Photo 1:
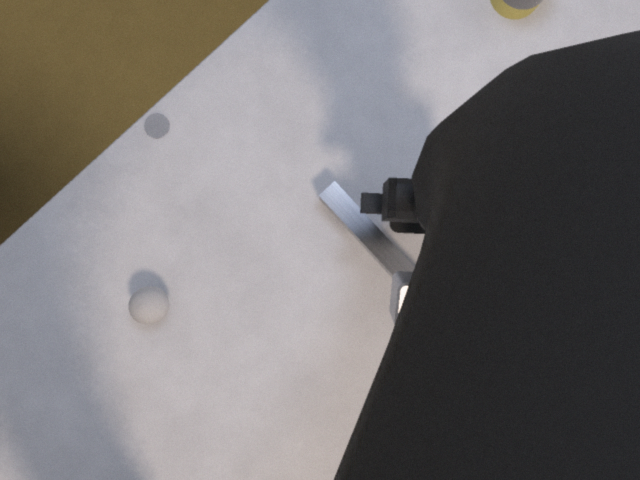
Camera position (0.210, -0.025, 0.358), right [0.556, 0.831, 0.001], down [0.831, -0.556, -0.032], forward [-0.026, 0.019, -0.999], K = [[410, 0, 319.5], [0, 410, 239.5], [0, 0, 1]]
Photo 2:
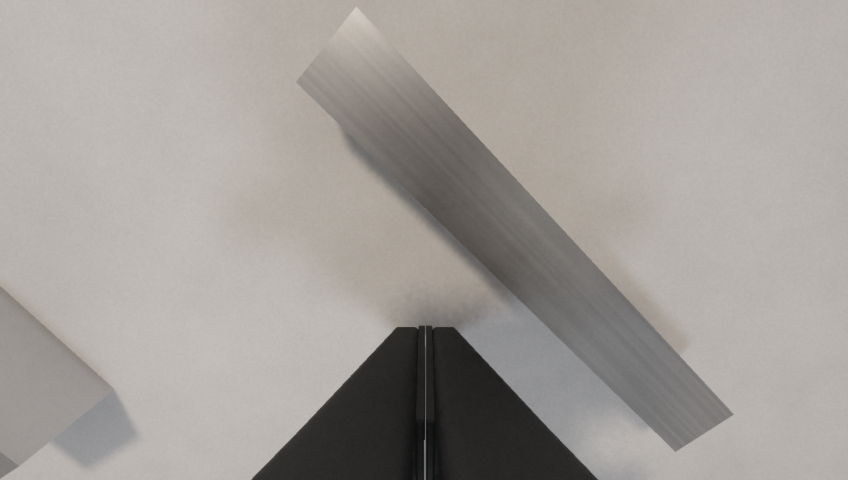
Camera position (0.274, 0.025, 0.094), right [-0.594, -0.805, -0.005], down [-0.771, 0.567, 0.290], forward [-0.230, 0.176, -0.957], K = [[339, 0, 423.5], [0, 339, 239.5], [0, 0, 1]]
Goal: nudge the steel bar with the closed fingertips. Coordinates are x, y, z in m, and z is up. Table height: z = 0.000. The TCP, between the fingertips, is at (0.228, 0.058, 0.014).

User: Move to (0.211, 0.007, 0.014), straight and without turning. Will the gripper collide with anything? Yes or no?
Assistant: Yes

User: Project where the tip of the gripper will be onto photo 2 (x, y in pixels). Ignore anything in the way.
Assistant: (623, 297)

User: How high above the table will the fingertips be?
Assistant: 0.014 m

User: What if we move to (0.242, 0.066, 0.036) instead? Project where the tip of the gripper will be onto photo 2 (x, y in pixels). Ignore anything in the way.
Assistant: (355, 387)

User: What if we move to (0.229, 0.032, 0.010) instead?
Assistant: (501, 294)
